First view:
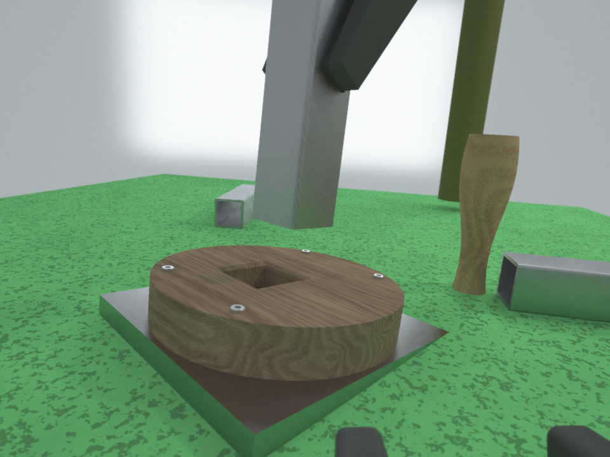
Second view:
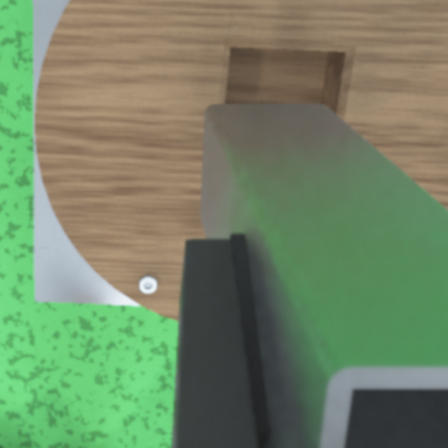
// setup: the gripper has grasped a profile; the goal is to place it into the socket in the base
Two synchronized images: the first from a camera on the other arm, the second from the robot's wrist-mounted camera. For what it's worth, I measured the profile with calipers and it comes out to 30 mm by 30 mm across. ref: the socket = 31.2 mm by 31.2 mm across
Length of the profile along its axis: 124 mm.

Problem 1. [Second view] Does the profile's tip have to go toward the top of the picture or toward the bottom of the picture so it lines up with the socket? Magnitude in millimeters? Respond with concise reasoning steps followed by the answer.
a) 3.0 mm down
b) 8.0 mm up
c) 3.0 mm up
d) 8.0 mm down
Tip at [262, 165], socket at [282, 109]
Gap along the axis ≈ 28.0 mm
Pushed straight in, it lands at [246, 137]
Its miss has a component of 28.8 px toward the bottom of the picture
Scale that way ≈ 3.61 px/mm
Offset = 28.8 / 3.61 = 8.0 mm
=> b
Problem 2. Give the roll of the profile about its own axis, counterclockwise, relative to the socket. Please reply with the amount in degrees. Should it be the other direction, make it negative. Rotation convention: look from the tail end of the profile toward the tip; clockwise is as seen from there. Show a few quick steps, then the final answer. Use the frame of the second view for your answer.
Across its tip, its midline runs from [202, 165] to [323, 165]
Matched to the socket, that would run from [202, 162] to [323, 167]
So it's rolled about 2° counterclockwise
=> 2
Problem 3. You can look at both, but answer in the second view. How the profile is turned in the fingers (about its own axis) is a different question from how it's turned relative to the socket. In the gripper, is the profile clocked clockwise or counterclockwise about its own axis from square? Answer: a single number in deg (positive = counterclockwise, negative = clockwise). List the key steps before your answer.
Across its tip, its midline runs from [202, 165] to [323, 165]
Square in the fingers, that would run from [202, 165] to [323, 165]
So it's rolled about 0°
=> 0
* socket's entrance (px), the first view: [262, 273]
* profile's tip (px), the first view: [292, 222]
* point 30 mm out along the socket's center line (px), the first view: [268, 215]
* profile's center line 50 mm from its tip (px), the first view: [304, 119]
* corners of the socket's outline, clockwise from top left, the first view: [219, 268], [266, 262], [305, 277], [257, 286]
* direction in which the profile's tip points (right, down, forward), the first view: [-0.11, 0.98, 0.17]
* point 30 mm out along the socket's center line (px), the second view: [305, 135]
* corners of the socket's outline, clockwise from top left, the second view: [231, 48], [347, 53], [329, 166], [220, 162]
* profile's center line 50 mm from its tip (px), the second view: [306, 237]
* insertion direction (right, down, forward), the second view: [0.00, -0.42, 0.91]
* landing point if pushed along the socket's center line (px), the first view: [286, 276]
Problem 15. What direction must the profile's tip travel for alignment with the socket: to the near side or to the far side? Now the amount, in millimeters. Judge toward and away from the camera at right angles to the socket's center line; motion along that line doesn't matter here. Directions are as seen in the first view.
far side, 0.9 mm
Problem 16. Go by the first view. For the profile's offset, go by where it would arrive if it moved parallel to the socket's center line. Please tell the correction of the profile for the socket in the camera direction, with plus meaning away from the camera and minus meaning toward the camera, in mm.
+0.9 mm
